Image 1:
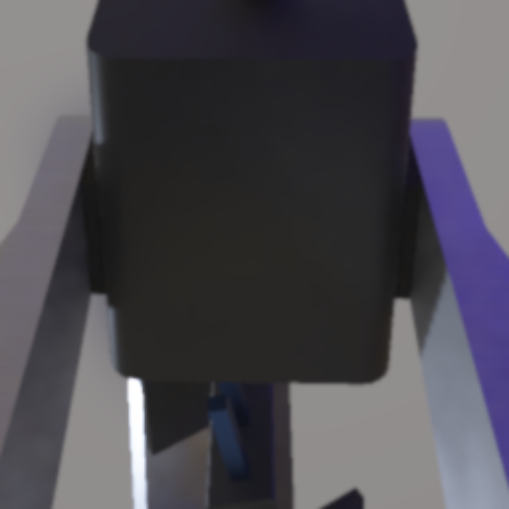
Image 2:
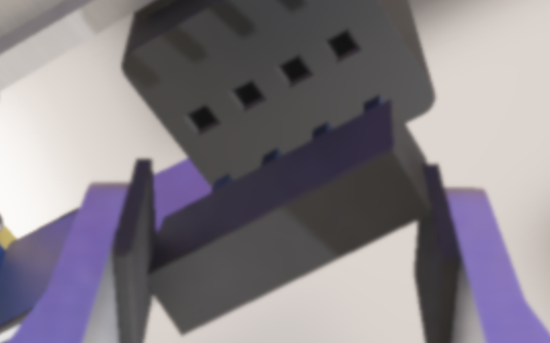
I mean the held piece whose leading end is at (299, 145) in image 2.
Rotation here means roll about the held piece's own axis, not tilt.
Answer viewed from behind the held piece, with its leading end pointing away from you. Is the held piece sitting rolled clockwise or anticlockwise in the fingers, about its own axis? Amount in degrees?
31.6° anticlockwise

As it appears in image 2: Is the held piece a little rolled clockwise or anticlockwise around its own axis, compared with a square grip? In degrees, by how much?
31.6° anticlockwise

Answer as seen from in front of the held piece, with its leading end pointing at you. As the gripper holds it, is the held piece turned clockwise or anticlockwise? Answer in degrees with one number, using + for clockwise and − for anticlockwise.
+31.6
